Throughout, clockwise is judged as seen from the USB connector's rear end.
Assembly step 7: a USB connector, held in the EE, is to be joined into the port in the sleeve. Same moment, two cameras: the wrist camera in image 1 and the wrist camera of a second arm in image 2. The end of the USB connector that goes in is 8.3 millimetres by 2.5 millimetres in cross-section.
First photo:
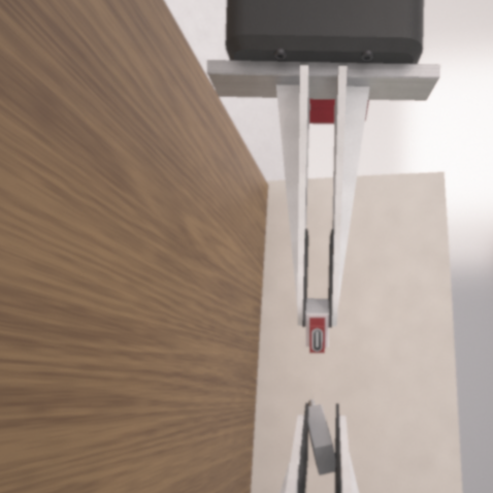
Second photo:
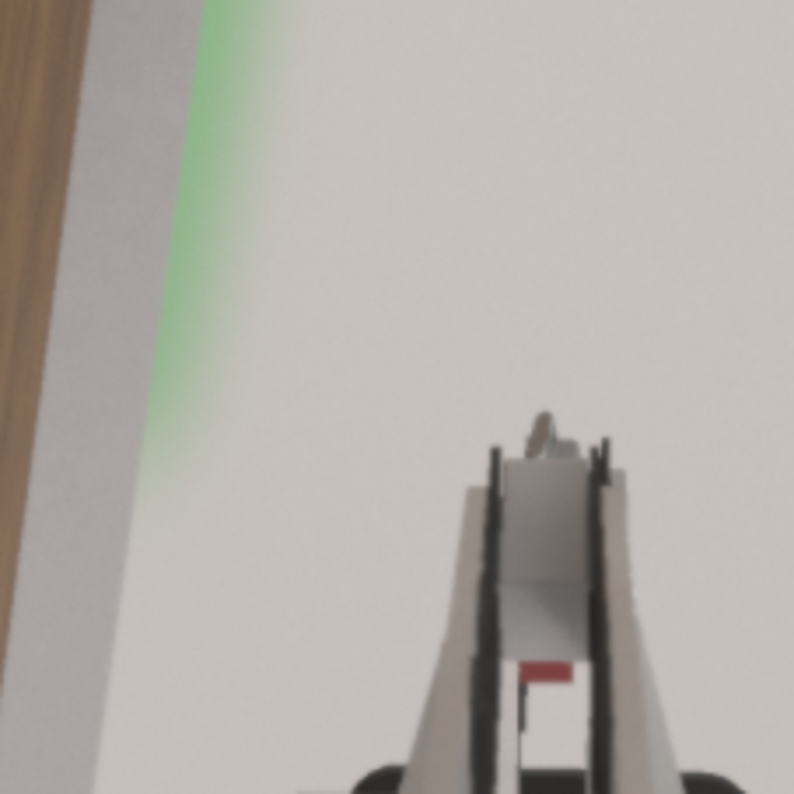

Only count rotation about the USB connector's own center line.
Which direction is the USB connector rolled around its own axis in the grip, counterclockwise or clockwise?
counterclockwise
